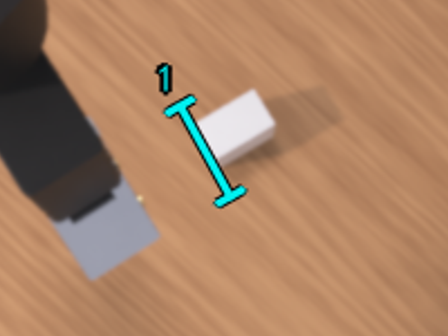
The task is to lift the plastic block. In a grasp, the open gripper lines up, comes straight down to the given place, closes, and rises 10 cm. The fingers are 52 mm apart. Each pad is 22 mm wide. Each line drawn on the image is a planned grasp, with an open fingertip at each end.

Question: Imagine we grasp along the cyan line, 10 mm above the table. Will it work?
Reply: Yes
